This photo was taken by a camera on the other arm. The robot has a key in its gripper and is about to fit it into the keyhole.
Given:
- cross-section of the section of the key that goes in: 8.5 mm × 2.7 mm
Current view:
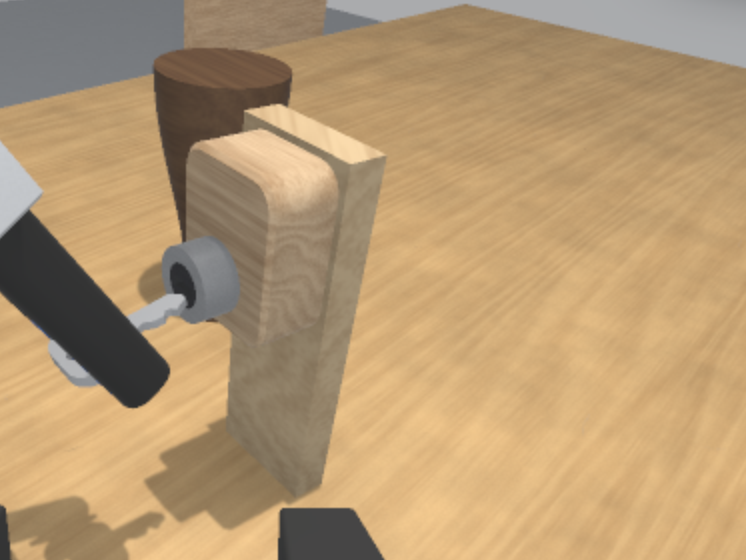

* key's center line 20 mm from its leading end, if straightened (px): (125, 319)
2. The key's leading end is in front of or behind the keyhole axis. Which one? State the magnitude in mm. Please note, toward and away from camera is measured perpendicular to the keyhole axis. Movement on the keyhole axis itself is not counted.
5 mm in front
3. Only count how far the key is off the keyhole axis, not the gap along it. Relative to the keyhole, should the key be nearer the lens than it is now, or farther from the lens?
Farther
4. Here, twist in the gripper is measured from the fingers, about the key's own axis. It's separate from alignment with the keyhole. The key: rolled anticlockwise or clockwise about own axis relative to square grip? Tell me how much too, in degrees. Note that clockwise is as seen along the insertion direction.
Unclear from this view: probably between 17° clockwise and 16° anticlockwise. I'd look again from closer, or from another side.
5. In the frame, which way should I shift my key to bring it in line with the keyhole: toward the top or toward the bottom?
top
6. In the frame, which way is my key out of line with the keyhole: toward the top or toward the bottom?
bottom
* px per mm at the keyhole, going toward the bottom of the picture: 3.3
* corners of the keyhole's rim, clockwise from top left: (174, 275), (190, 287), (190, 296), (175, 283)
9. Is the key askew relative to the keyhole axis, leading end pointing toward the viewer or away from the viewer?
toward
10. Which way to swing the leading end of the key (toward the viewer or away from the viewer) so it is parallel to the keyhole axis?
away
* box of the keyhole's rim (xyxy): [174, 275, 190, 296]
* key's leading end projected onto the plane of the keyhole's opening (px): (194, 296)
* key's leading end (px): (184, 299)
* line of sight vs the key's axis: 70°
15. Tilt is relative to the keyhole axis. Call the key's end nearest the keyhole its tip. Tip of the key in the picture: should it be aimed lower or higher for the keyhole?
lower
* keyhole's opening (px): (182, 285)
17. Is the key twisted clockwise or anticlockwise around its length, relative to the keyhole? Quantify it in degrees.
Can't tell exactly from this view: probably between 4° clockwise and 28° anticlockwise. I'd look again from closer, or from another side.
